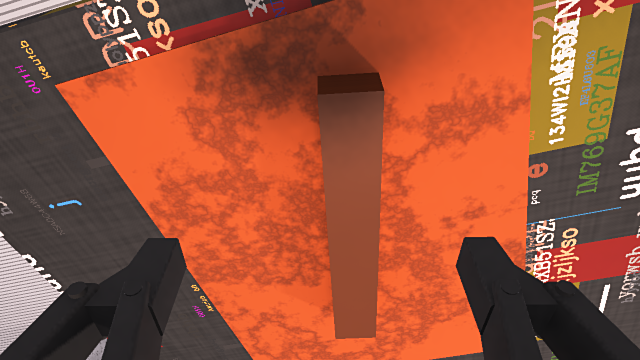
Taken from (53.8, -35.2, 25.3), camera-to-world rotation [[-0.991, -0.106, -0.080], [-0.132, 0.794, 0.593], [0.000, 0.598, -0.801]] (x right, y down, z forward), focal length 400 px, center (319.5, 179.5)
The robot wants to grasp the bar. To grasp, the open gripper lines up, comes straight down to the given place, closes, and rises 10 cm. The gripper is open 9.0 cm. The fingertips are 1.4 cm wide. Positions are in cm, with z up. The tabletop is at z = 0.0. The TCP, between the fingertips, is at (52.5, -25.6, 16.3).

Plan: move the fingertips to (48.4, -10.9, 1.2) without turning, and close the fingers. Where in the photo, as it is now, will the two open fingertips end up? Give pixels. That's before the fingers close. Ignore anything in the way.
(292, 245) and (397, 244)

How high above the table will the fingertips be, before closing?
1.2 cm

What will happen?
It's held firmly, and lifts cleanly.

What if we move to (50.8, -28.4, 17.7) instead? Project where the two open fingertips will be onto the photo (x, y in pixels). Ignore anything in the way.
(227, 225) and (573, 224)

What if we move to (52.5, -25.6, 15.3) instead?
(190, 231) and (451, 230)

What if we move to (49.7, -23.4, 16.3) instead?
(265, 301) and (513, 301)
